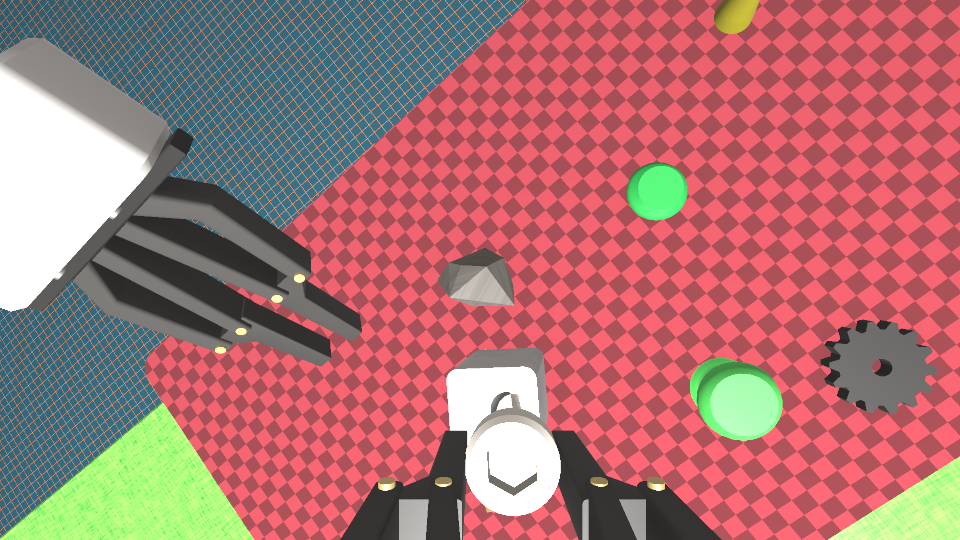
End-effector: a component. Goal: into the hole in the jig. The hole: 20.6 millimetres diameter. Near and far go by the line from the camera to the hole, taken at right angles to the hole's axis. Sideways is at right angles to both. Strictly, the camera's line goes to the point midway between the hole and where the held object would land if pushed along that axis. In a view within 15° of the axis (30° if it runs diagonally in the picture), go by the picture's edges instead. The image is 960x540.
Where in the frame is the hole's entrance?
(508, 409)
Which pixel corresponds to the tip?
(514, 411)
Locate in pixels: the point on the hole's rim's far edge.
(501, 425)
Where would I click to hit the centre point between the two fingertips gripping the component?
(509, 449)
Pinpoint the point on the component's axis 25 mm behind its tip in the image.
(514, 419)
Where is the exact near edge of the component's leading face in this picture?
(521, 396)
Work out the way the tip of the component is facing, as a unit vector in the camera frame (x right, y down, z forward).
[0.08, 0.14, 0.99]
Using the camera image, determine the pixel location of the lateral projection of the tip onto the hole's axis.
(504, 416)
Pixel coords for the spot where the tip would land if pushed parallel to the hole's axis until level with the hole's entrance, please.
(517, 404)
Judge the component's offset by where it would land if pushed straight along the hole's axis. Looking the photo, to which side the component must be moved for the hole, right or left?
Left
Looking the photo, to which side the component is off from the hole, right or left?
Right
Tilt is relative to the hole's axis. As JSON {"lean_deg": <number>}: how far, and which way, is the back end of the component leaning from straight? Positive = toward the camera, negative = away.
{"lean_deg": 10}
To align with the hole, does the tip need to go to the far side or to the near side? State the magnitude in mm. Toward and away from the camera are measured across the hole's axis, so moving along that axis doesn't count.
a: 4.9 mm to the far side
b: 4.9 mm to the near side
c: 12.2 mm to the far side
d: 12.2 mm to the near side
a
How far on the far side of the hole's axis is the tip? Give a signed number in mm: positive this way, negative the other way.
-4.9
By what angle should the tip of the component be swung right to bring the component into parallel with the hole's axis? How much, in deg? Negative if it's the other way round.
3
